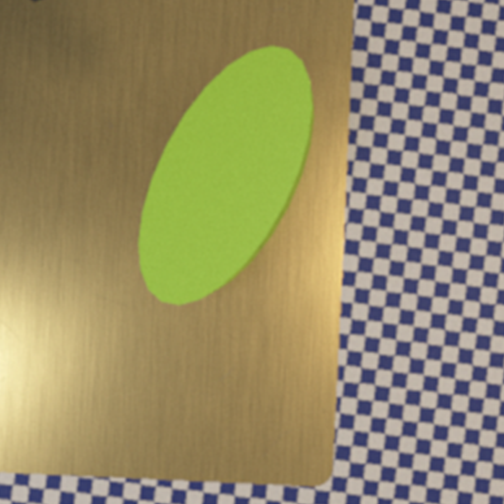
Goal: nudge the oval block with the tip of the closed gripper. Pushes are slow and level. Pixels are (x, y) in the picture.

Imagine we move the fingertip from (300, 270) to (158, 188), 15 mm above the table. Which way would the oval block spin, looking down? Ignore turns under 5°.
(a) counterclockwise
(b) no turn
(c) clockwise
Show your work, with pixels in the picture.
In the picture, it goes mostly left.
The center of mass is at (230, 177).
The push's line passes below the center of mass.
Pushing left, below the center of mass, turns it clockwise.
Answer: c
